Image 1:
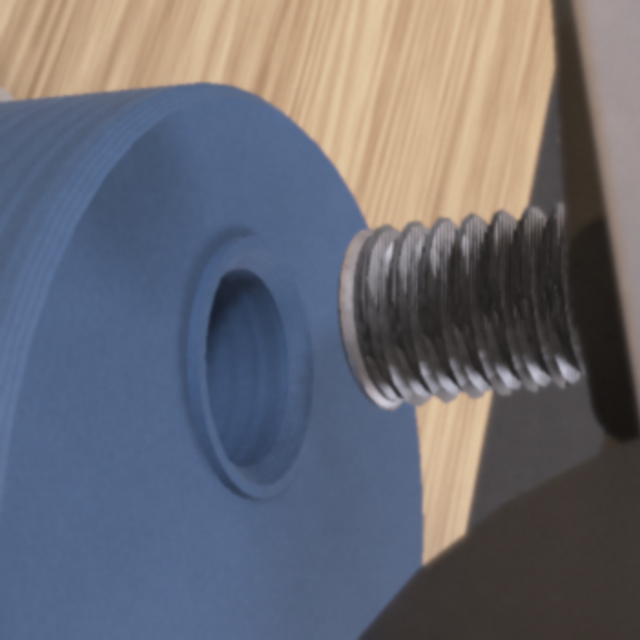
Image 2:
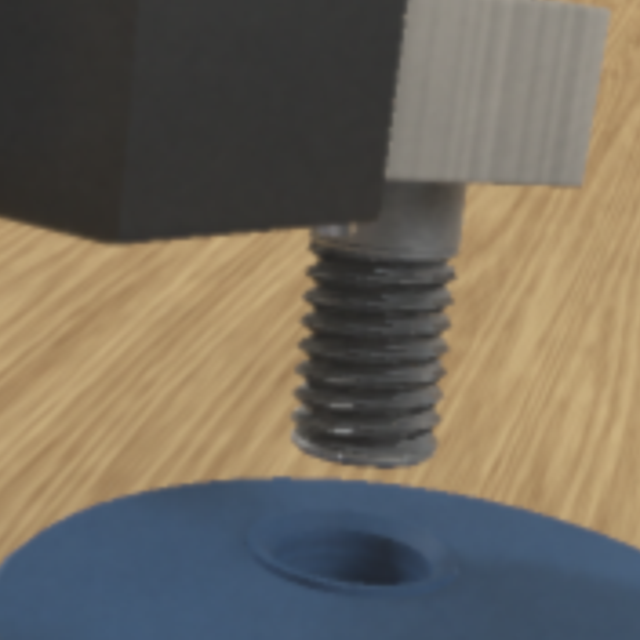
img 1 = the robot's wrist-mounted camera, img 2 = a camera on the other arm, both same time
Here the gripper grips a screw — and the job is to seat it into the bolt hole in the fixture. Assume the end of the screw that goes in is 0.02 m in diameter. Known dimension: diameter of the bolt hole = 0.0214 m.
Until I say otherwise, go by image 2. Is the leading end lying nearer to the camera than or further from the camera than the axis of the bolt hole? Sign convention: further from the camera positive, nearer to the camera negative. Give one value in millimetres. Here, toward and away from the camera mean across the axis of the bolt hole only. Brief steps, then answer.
Image 2: leading end at (362, 447), bolt hole at (354, 545)
Image 1: leading end at (373, 318), bolt hole at (264, 365)
Let g be the gap along the axis, d the offset away from image 2's camera, and s the offset to the right in image 2
s ≈ -0.6 mm
In image 2 it looks 12.9 mm out along the axis: 0.93 g + 0.37 d = 12.9
In image 1 it looks -3.9 mm across the axis (down is positive): -1.0 d + 0.07 s = -3.9
Solving: g = 12.3 mm, d = 3.9 mm
Answer: +3.9

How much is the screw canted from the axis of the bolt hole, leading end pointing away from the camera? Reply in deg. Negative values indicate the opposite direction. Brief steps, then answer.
If it were straight, the screw would be seen about 72° from end-on
It's seen about 74° from end-on
Its tail end leans 74 - 72 = 2° further from the camera, so its leading end points nearer to the camera
Answer: -2

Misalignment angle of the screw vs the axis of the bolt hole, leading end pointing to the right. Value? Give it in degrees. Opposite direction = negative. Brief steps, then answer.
Leading end at (362, 447)
30 mm back along its center line: (386, 221)
If it were straight, that would be at (392, 223)
The difference has a component of 6.0 px to the left
At about 7.89 px/mm, that's 6.0 / 7.89 = 0.8 mm
Its tail end leans asin(0.8 / 30) = 2° that way, so its leading end points to the right
Answer: +2
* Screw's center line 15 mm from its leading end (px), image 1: (509, 301)
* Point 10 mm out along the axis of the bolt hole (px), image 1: (355, 357)
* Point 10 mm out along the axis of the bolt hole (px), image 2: (363, 473)
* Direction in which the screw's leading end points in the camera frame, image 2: [-0.11, 0.97, 0.23]
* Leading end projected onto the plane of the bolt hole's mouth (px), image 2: (351, 534)
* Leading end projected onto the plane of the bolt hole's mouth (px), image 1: (261, 328)

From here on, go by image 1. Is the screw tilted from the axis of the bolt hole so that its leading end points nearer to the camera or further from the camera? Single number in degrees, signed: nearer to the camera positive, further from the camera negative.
-1

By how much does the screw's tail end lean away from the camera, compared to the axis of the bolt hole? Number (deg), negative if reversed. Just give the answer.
-1

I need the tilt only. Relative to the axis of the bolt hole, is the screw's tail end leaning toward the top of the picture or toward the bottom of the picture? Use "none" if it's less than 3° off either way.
none

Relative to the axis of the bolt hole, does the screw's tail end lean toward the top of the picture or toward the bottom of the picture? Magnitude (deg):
2° up
